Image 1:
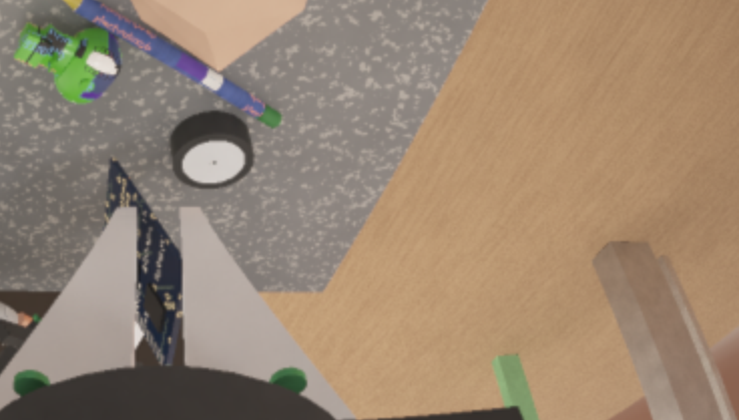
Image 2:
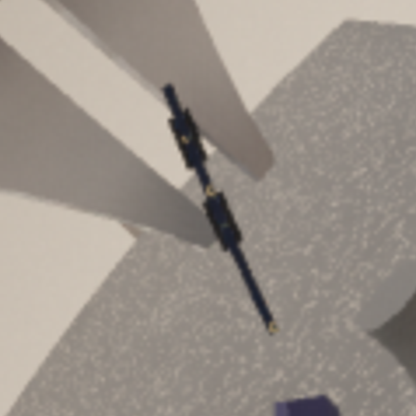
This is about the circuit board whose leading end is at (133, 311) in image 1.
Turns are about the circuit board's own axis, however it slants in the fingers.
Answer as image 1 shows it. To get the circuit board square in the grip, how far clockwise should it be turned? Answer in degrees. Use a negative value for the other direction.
24
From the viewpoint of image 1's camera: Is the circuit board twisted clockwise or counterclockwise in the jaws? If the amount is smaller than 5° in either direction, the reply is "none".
counterclockwise
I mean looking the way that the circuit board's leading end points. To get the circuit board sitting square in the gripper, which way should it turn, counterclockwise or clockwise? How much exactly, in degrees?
clockwise, 24°
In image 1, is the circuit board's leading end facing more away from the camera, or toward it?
away
